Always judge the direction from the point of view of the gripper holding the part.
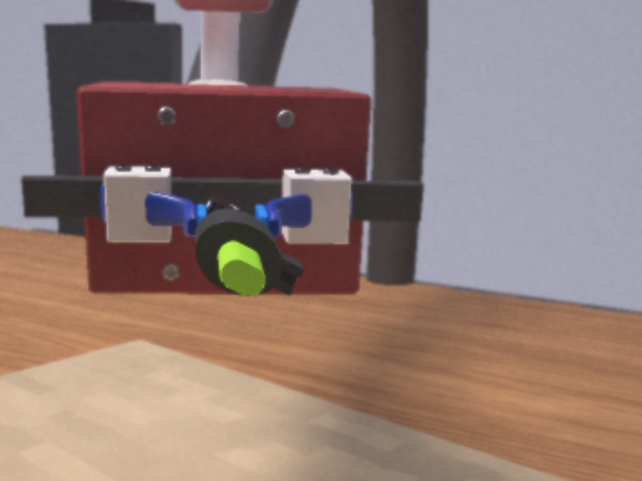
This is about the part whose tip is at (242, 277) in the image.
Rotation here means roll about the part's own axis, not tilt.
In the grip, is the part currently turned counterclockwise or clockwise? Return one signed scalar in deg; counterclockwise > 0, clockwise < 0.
+27
